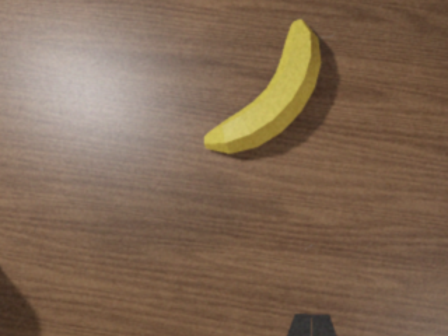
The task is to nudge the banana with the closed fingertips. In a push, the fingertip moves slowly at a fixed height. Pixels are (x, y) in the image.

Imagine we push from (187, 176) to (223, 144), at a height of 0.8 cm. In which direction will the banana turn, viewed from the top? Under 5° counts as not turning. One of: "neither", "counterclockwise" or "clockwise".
neither
